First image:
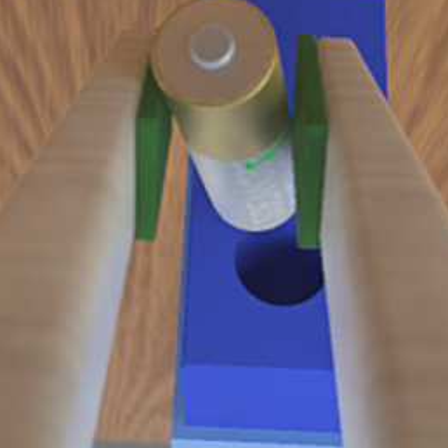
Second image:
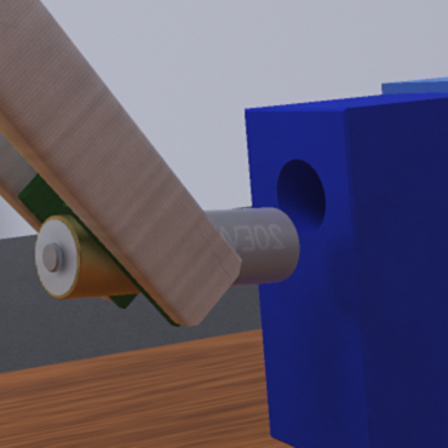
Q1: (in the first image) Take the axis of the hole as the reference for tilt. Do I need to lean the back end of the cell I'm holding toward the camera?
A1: No.
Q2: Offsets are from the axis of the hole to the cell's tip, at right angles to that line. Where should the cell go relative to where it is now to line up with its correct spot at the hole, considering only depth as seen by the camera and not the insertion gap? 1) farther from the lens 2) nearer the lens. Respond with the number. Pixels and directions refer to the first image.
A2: 2
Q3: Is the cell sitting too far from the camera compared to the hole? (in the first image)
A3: Yes
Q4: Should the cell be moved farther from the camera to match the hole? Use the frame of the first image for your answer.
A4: No
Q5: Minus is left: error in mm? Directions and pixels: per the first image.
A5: -5.4 mm
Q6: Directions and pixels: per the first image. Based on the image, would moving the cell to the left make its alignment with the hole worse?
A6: Yes
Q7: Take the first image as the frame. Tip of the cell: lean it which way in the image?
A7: Left
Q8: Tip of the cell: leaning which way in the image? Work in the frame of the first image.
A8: Right
